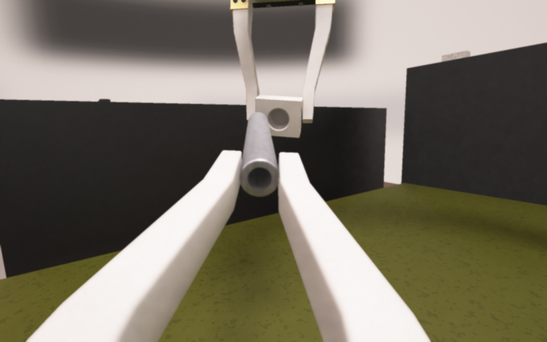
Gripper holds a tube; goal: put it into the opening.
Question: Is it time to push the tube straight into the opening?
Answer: Not yet. Tilt the tube's back end 12° to the left and 3° toward the bottom of the picture, pivoting on its tip. Shift the tube 16.1 mm to the right. Then slide it straight in.
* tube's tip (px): [258, 122]
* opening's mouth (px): [278, 119]
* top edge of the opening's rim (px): [278, 108]
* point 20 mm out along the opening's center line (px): [274, 124]
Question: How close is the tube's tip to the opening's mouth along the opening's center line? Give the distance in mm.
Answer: Can't tell exactly from this far: roughly 0 to 17 mm. A closer look would settle it.
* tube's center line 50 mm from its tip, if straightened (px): [243, 138]
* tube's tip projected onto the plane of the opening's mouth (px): [260, 119]
